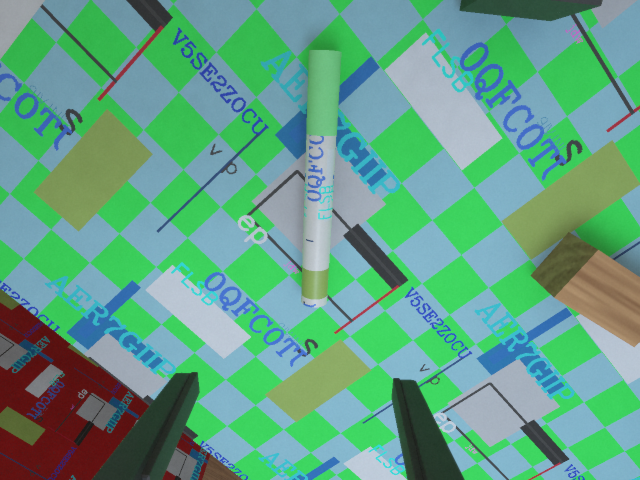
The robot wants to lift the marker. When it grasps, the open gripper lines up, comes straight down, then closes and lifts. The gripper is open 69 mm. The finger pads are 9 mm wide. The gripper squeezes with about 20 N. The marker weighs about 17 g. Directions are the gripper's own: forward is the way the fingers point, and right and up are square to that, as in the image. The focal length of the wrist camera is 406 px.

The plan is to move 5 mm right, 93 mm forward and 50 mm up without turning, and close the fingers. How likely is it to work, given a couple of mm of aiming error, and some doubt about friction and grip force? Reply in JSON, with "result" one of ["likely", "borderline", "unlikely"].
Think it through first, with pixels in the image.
Open fingertips: (253, 186) and (384, 189)
Their height above the table: 18 mm
Way in: clear.
Between the pads: nothing. They close 2 mm short of it.
Answer: {"result": "unlikely"}
